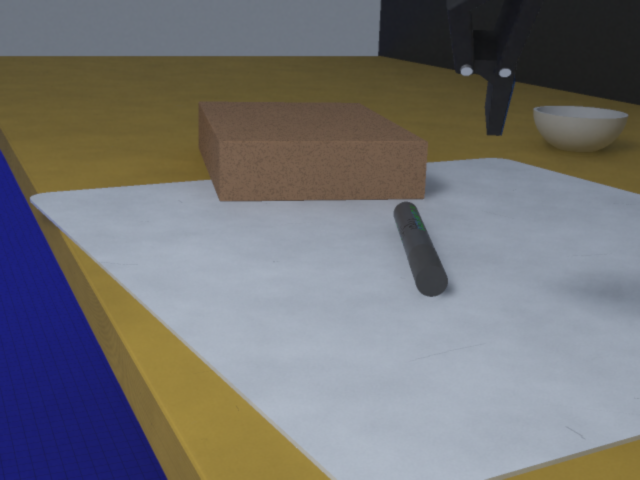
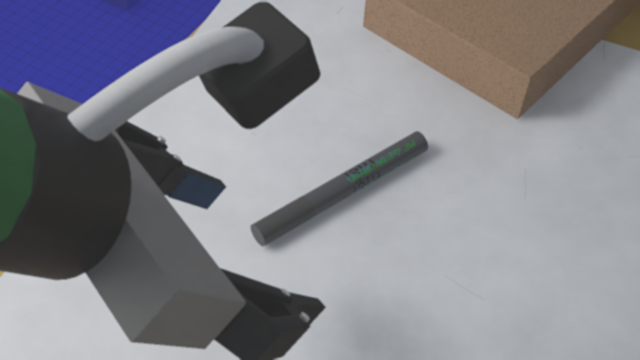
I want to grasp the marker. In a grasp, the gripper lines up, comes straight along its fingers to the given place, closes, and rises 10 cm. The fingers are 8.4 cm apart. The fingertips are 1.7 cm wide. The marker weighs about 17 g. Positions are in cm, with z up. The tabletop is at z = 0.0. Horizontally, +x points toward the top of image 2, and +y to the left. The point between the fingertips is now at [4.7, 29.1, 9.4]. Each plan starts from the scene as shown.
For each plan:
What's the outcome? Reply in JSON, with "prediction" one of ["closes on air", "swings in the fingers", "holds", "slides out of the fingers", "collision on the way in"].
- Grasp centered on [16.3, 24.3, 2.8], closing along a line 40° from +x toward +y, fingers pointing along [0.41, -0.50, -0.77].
{"prediction": "closes on air"}
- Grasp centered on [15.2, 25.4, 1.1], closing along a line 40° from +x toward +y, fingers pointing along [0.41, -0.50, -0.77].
{"prediction": "holds"}
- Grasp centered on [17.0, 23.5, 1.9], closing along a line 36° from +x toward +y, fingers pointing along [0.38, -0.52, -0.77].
{"prediction": "slides out of the fingers"}
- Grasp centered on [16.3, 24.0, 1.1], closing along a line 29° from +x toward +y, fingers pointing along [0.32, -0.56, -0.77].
{"prediction": "holds"}
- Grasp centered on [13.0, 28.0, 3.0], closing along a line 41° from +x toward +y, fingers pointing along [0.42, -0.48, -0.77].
{"prediction": "closes on air"}
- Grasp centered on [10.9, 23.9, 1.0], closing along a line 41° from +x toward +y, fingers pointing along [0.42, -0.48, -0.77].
{"prediction": "collision on the way in"}
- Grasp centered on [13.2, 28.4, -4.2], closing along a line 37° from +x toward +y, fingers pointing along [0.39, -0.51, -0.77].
{"prediction": "collision on the way in"}
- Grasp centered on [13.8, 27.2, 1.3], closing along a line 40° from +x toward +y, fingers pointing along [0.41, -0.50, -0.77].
{"prediction": "holds"}
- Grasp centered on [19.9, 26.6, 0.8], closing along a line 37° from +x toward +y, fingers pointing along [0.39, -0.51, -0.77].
{"prediction": "collision on the way in"}
